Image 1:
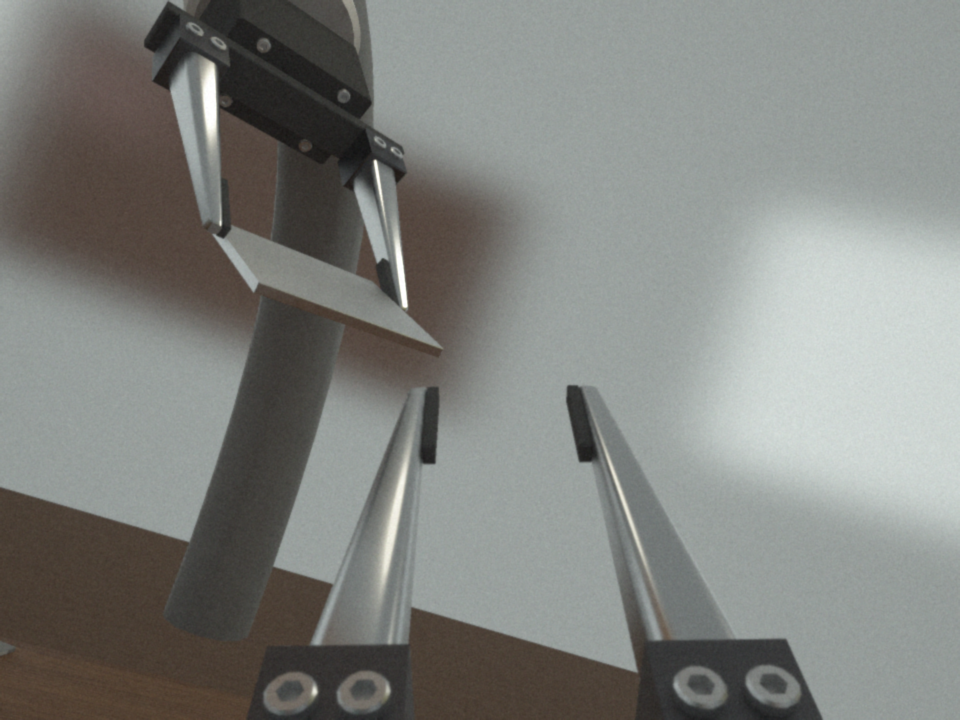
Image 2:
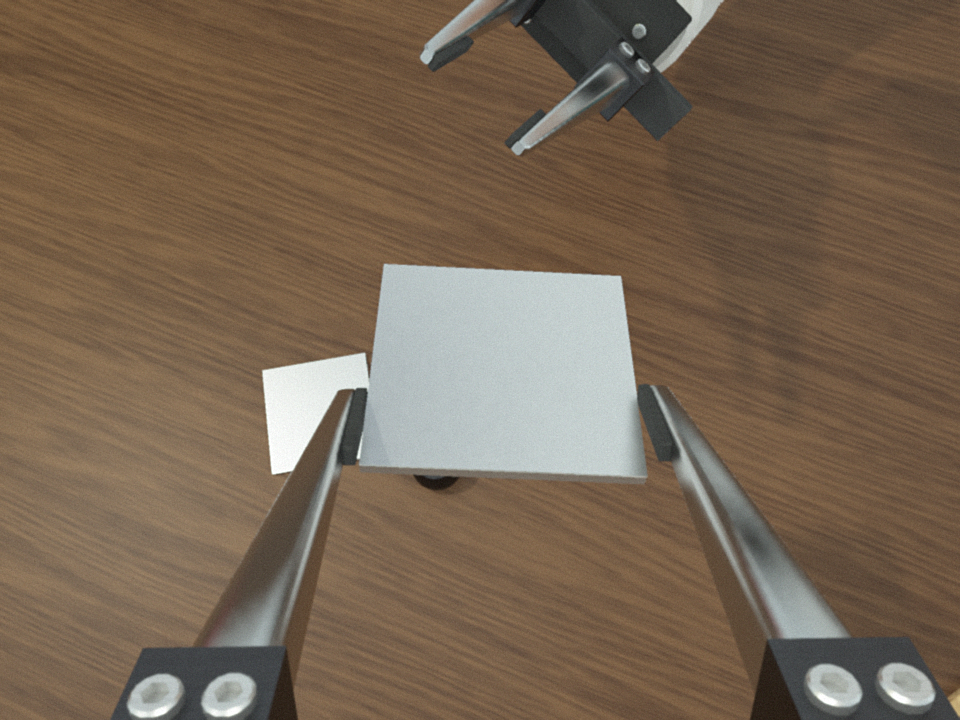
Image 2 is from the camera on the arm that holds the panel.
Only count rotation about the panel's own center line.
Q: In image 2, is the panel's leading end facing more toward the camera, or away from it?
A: Away
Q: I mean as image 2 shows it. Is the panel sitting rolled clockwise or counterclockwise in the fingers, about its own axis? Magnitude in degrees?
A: 3° clockwise
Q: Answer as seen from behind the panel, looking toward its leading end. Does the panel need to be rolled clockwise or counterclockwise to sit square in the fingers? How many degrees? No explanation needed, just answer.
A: 3° counterclockwise
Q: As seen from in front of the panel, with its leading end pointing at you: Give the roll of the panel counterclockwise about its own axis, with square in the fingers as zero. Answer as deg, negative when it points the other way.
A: 3
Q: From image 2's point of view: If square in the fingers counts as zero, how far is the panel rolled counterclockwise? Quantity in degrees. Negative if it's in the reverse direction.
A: -3
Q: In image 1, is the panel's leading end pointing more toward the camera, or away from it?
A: Toward
